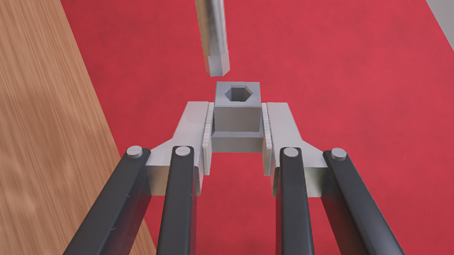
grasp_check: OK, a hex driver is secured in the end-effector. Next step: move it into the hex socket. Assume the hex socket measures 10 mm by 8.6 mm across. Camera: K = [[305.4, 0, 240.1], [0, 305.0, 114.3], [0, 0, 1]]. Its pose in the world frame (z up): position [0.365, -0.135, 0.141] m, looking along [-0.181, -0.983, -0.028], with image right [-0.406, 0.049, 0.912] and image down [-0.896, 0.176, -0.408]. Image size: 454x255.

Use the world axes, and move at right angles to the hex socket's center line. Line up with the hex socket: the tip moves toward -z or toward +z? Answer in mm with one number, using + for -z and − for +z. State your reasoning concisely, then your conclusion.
Move to the right ≈ 7.4 mm, along [-0.40, 0.01, 0.92]
Move further from the camera ≈ -12.7 mm, along [0.47, -0.85, 0.21]
z: 7.4 × 0.92 + -12.7 × 0.21 = 4.1 mm
Answer: -4.1
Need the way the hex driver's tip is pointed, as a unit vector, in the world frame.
[-0.79, -0.55, -0.27]
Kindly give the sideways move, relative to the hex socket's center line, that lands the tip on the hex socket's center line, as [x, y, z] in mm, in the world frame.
[-9.0, 10.9, 4.0]
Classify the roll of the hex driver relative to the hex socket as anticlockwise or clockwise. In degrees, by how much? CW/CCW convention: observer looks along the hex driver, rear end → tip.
Clockwise, 2 degrees
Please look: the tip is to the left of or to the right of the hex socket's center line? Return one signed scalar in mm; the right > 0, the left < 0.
-7.4
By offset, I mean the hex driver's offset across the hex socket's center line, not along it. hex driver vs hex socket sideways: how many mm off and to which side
7.4 mm, left
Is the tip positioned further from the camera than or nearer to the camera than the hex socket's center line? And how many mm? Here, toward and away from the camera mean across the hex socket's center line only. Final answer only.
Further, 12.7 mm
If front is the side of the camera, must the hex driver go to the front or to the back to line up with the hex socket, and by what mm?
To the front, 12.7 mm.
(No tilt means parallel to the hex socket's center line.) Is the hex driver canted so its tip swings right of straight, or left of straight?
Right
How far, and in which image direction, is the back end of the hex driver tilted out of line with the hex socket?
4° to the left
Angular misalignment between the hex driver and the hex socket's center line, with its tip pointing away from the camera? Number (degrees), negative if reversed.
2
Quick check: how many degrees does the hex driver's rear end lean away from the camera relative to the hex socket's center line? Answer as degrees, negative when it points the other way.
-2
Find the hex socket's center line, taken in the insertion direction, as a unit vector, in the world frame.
[-0.78, -0.52, -0.34]
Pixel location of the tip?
[218, 71]
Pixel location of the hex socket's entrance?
[237, 93]
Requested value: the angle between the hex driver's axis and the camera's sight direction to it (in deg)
55 degrees
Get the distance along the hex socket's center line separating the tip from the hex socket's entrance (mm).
1.2 mm
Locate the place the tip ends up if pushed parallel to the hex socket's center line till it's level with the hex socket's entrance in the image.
[218, 73]
